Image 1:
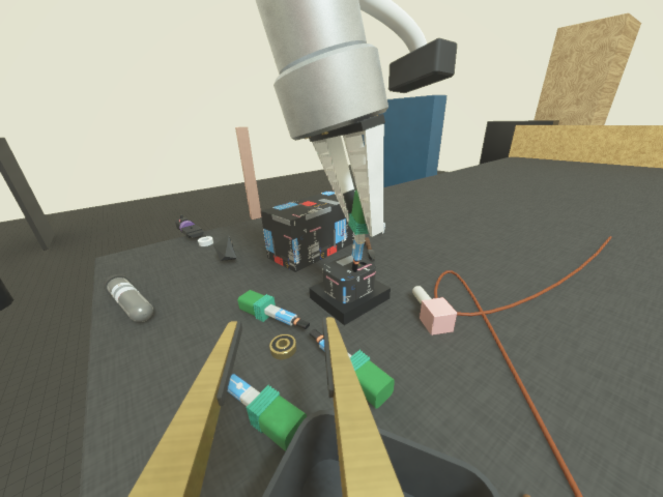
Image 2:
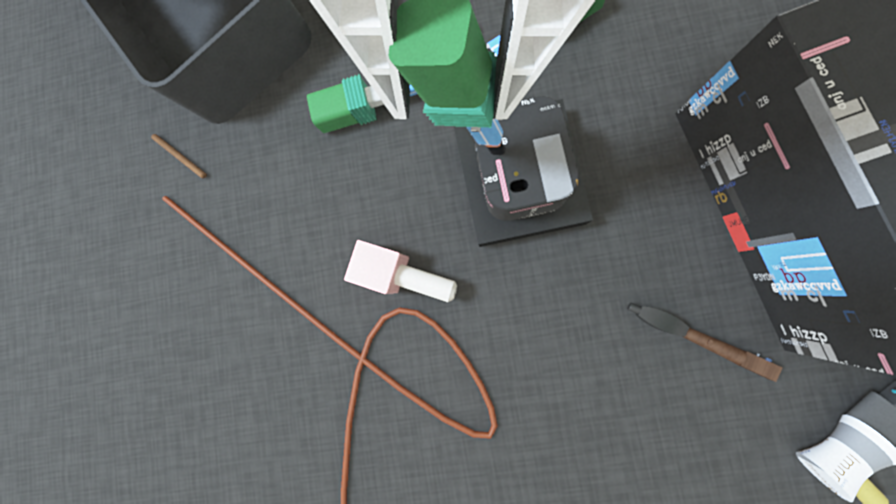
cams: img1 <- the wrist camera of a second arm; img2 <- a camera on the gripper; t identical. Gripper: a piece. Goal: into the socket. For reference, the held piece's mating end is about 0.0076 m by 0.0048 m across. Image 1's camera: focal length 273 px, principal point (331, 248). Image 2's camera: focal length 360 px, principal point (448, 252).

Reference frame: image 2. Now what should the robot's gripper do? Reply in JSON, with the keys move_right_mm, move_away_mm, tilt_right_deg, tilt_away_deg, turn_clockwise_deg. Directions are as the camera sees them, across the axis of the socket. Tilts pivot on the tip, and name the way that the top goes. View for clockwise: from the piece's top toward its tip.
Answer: {"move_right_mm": 11.1, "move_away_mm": -15.5, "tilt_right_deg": 11, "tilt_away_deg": 2, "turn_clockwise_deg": -22}
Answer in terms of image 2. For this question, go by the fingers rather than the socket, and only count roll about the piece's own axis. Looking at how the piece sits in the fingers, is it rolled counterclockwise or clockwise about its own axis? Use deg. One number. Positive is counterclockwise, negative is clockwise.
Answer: -10
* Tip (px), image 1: (354, 270)
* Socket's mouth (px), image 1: (363, 263)
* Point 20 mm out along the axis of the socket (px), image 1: (363, 246)
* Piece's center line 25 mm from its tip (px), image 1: (357, 250)
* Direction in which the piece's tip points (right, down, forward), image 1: [-0.07, 0.81, 0.58]
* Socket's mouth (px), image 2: (518, 185)
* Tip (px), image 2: (497, 150)
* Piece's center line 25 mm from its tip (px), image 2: (485, 128)
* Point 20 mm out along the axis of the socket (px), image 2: (521, 172)
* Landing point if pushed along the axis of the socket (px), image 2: (497, 151)
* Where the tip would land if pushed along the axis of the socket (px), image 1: (354, 271)
